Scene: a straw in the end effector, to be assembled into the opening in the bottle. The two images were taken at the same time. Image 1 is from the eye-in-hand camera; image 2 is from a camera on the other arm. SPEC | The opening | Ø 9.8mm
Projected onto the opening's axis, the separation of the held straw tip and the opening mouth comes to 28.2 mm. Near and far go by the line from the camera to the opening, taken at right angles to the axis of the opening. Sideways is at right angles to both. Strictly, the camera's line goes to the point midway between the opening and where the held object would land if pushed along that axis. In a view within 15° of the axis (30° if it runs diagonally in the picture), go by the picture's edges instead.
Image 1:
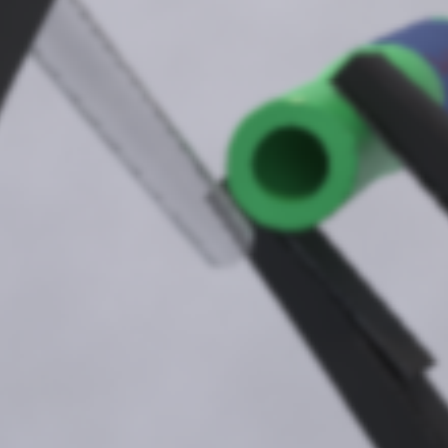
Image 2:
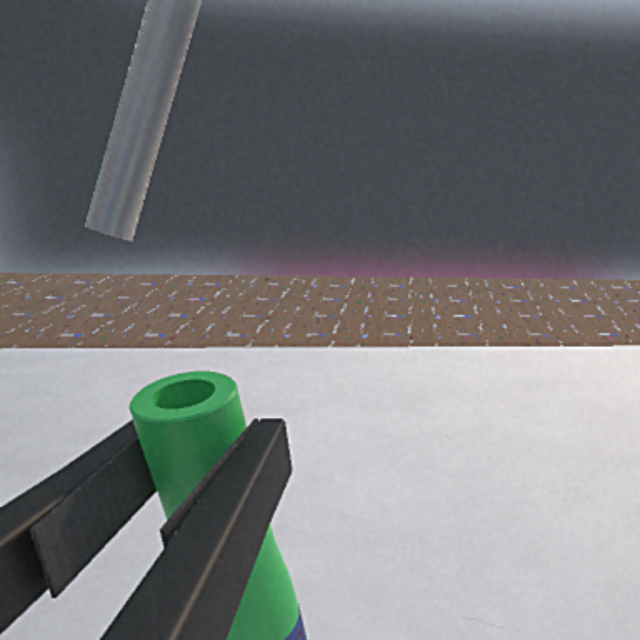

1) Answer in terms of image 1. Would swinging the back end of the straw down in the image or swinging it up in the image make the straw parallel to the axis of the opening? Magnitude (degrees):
Down, 30°
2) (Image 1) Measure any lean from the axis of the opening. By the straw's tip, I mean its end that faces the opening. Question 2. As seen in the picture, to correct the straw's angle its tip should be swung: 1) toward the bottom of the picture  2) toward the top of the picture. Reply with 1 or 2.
2
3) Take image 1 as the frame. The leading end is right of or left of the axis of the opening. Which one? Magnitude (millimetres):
0 mm
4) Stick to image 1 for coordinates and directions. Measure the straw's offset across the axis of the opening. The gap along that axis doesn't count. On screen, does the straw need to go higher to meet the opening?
Yes
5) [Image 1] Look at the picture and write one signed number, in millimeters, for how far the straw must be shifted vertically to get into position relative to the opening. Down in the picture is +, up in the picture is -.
-4 mm
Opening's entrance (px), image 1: [290, 164]
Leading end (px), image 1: [225, 242]
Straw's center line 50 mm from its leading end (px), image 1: [72, 49]
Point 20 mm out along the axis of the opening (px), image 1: [244, 193]
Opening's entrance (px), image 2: [183, 393]
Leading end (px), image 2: [108, 233]
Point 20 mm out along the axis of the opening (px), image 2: [151, 279]
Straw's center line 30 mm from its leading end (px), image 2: [168, 23]
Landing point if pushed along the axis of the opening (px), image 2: [161, 402]
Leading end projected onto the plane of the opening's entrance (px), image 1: [292, 195]
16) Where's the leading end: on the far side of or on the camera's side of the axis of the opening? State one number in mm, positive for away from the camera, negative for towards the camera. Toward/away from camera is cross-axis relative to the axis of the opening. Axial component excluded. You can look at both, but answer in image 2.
-1
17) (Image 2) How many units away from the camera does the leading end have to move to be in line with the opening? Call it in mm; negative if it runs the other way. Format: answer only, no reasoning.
+1
